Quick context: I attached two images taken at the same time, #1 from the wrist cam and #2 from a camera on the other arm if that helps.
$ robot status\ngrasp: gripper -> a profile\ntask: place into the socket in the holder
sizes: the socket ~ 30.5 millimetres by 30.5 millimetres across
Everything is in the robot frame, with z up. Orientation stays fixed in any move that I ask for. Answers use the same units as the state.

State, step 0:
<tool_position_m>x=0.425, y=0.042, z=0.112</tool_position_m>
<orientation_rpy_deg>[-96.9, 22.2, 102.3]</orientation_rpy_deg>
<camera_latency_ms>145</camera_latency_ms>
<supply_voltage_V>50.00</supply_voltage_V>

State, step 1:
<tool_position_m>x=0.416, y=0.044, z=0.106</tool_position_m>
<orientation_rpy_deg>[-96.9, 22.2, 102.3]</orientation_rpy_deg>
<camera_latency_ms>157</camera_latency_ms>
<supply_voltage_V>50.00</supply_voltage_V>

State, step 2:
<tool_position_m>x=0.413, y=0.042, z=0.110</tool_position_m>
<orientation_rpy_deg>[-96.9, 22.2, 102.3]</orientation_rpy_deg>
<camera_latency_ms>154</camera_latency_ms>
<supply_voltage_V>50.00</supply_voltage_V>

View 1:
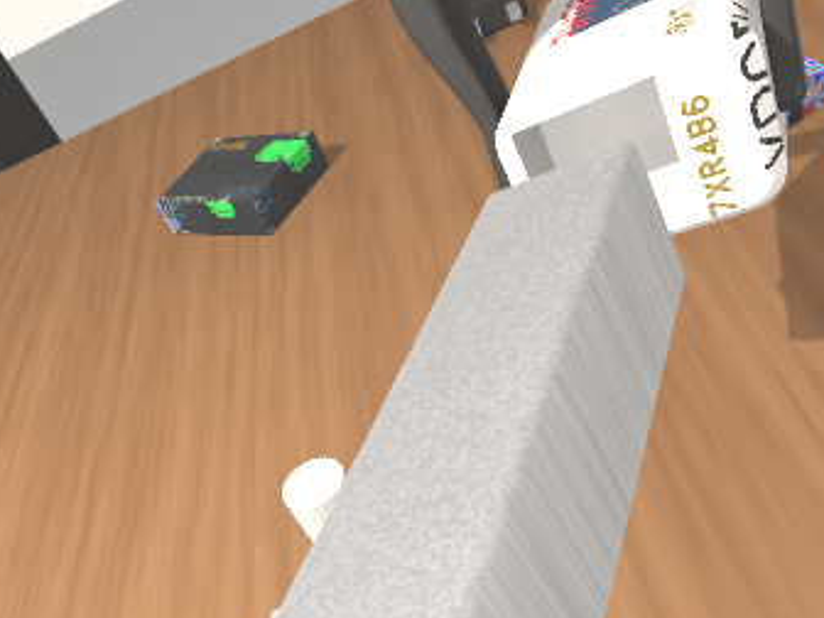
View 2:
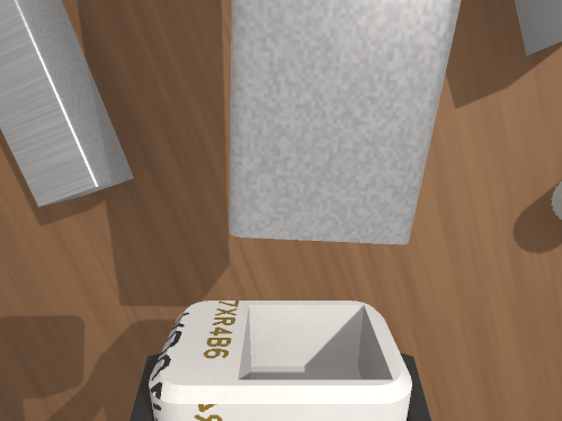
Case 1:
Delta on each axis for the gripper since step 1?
x=-0.003, y=-0.002, z=0.004

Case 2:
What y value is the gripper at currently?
0.042
